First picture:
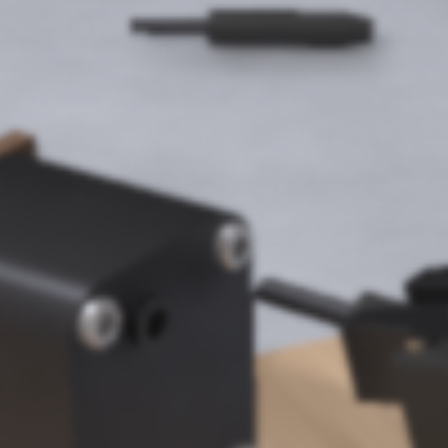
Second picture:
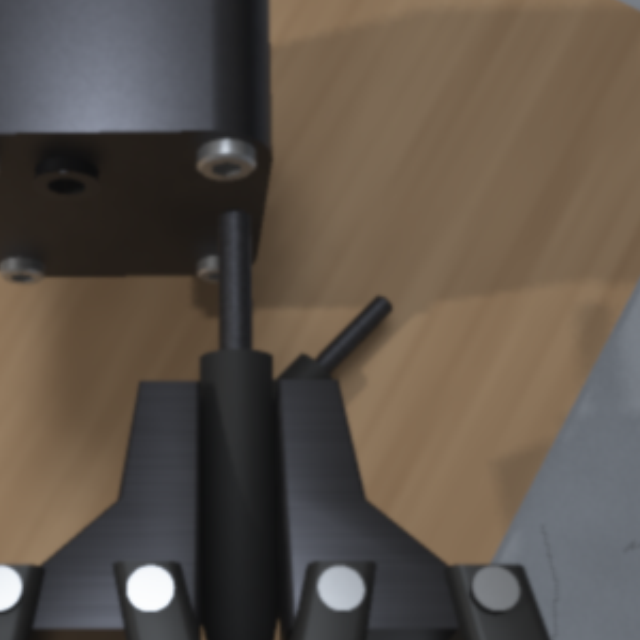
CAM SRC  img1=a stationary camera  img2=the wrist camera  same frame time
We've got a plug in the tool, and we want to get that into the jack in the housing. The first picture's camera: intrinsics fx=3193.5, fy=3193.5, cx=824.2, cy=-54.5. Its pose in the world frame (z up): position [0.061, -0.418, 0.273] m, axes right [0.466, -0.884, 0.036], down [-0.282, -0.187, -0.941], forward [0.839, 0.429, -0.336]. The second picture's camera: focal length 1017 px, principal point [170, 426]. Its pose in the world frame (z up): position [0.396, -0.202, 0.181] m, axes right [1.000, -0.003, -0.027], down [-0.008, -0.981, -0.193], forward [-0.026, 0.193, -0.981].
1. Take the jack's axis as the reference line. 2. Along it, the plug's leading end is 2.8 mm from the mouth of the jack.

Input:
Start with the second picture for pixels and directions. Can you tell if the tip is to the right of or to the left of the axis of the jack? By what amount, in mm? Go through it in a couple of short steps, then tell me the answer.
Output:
Tip at [234, 213], jack at [66, 186]
Gap along the axis ≈ 2.8 mm
Pushed straight in, it lands at [233, 191]
Its miss has a component of 167.4 px right
Scale that way ≈ 8.28 px/mm
Offset = 167.4 / 8.28 = 20.2 mm
Answer: right, 20.2 mm

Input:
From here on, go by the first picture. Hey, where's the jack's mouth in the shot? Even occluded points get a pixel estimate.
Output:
[156, 324]

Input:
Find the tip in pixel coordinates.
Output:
[260, 288]

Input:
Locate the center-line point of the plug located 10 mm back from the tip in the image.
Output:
[316, 306]

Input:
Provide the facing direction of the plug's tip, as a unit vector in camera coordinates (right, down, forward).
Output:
[-0.88, -0.21, 0.42]

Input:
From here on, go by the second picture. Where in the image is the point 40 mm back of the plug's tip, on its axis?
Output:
[238, 545]

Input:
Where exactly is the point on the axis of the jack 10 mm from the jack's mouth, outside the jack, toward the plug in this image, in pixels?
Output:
[64, 265]

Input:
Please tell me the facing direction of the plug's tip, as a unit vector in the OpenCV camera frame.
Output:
[0.00, -0.98, 0.17]

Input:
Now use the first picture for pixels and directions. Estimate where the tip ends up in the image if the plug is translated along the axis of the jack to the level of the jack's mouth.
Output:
[245, 284]

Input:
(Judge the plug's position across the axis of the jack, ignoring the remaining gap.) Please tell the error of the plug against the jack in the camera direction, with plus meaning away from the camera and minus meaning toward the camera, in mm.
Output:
+18.1 mm

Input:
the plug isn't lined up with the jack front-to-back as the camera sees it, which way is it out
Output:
back, away from the camera
